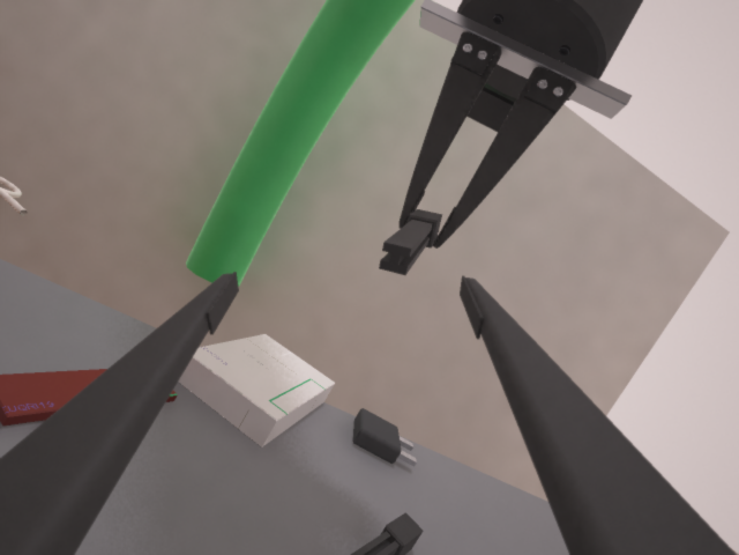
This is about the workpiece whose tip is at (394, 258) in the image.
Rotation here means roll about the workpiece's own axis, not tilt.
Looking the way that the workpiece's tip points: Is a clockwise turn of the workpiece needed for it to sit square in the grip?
No
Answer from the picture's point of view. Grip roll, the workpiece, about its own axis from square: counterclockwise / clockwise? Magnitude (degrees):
15.8° counterclockwise
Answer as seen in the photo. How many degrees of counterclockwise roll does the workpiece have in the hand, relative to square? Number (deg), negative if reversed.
15.8
